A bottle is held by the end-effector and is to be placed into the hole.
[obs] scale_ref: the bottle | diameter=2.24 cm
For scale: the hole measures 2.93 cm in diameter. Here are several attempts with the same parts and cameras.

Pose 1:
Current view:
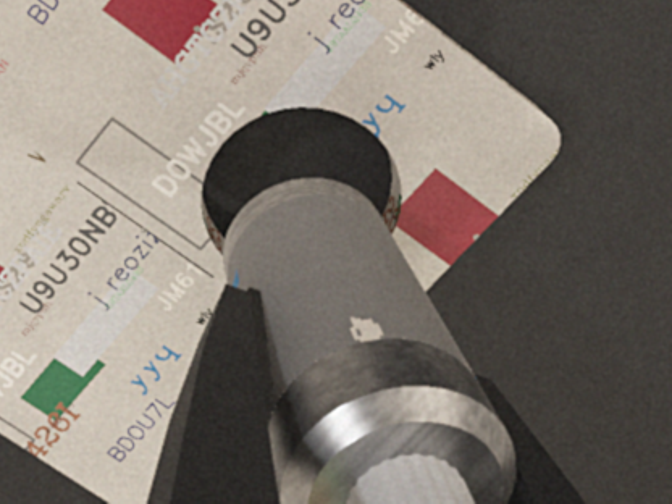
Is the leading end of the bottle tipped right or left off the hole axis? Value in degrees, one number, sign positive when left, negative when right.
5
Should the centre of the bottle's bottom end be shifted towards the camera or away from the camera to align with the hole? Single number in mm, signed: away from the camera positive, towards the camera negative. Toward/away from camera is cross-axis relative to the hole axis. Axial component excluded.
-1.8
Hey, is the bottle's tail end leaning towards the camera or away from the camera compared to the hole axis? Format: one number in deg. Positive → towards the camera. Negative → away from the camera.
-4
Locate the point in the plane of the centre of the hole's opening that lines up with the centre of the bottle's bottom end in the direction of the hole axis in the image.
(294, 213)

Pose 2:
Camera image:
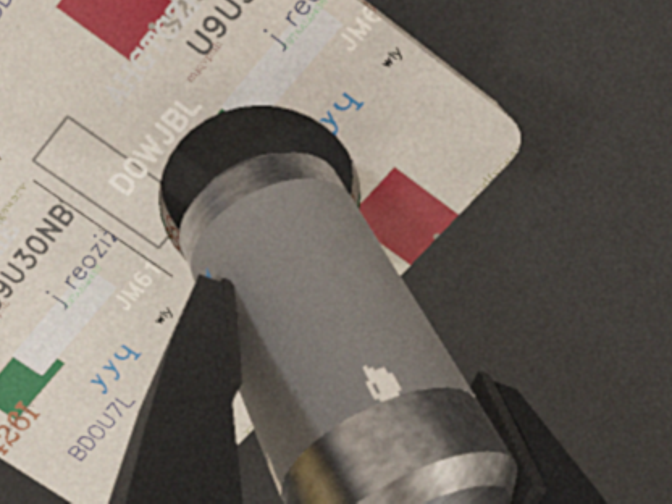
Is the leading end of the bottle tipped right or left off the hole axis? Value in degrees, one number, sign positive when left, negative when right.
16
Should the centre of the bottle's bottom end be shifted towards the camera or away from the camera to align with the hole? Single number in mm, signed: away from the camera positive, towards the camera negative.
4.8
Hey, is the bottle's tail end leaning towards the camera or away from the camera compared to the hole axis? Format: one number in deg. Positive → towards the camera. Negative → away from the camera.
-25
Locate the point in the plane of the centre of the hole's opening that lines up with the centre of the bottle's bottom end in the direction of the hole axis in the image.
(250, 169)

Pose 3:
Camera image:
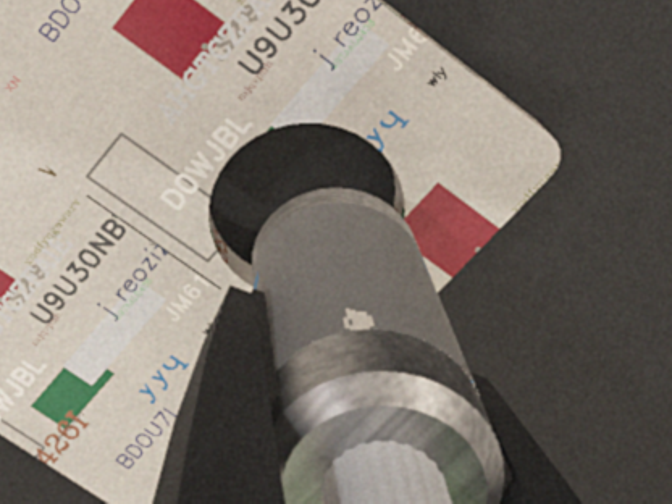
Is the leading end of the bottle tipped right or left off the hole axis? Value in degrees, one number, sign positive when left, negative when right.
-2
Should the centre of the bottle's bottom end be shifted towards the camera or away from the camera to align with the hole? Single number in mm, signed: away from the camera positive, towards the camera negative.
-1.5
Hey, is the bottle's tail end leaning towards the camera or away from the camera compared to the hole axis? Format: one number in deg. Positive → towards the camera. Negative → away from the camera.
2
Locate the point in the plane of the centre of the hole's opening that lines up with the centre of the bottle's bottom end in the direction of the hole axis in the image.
(322, 219)

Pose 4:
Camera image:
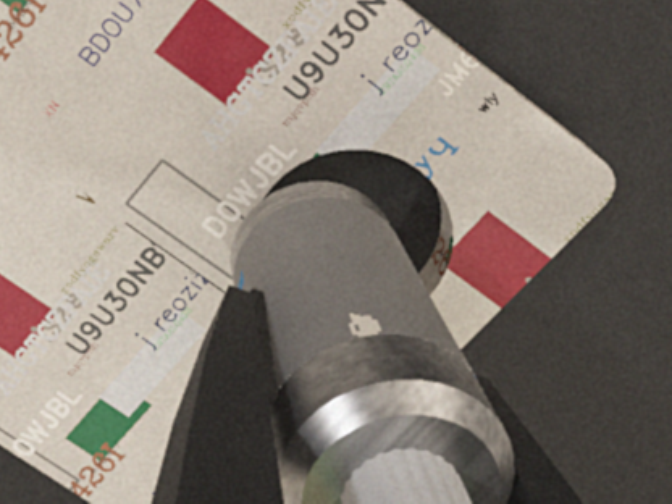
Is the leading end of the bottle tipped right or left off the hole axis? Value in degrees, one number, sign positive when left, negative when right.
4
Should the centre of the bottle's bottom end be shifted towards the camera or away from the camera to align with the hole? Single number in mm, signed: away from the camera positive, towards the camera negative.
4.5
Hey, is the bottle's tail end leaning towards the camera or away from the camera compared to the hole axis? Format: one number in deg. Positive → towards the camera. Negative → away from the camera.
-2
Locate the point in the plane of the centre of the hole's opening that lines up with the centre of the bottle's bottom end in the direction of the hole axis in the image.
(304, 225)
